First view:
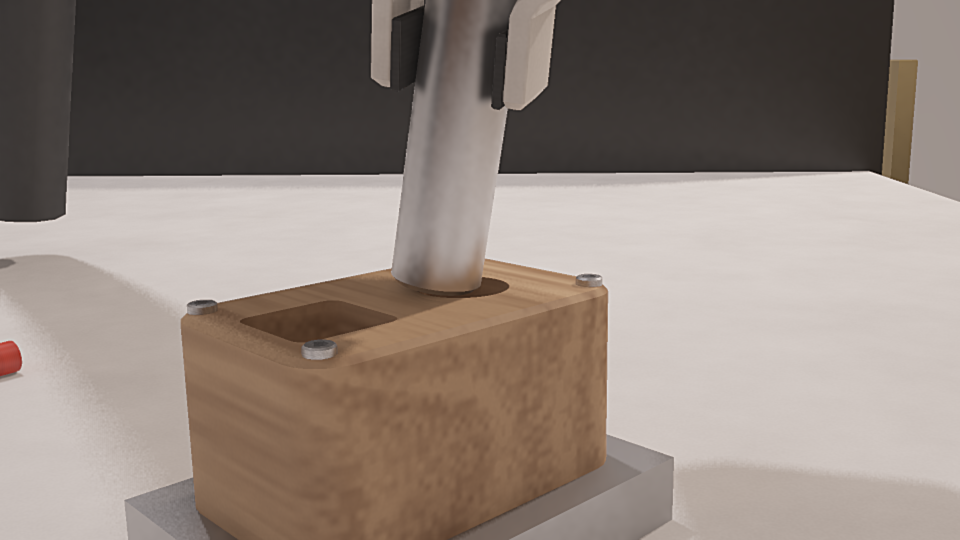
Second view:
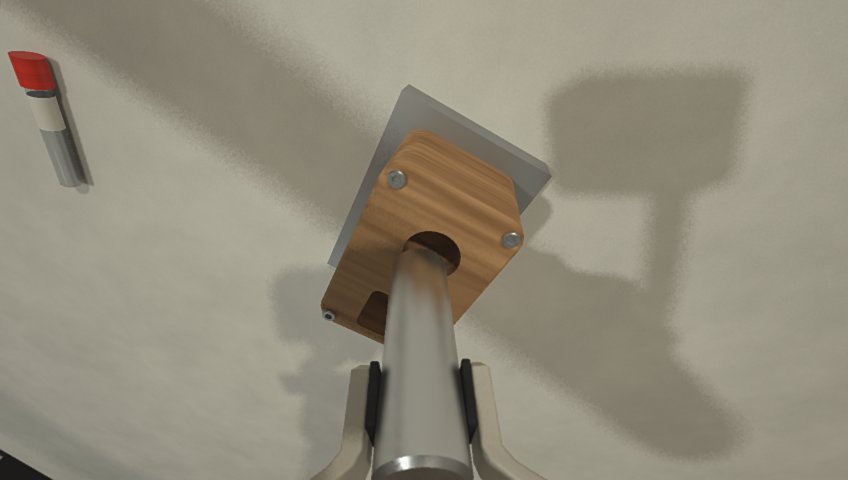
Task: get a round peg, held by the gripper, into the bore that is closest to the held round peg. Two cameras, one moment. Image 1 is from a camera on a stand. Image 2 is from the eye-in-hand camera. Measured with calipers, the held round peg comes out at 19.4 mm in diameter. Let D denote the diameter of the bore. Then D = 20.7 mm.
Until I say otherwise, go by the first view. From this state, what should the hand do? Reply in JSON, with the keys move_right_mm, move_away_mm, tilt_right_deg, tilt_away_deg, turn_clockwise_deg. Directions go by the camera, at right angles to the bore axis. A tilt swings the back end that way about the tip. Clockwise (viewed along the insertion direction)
{"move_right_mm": 5.8, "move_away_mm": 3.0, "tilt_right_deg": -9, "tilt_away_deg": 3, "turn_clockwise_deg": 0}
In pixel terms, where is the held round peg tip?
[435, 283]
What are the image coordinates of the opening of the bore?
[462, 286]
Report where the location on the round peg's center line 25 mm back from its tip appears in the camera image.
[451, 169]
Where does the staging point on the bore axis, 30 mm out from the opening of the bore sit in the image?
[459, 148]
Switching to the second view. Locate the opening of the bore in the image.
[431, 256]
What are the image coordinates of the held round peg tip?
[418, 269]
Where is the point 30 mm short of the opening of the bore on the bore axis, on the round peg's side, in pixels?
[417, 319]
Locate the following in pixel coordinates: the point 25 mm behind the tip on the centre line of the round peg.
[419, 321]
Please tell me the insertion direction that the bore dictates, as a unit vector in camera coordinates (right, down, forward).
[0.14, -0.54, 0.83]
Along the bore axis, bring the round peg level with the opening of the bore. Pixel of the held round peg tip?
[419, 266]
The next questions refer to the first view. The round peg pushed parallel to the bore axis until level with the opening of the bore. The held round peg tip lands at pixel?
[435, 290]
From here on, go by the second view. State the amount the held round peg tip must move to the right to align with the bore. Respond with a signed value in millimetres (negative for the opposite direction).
3.3
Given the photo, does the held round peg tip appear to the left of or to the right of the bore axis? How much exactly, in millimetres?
3.3 mm left
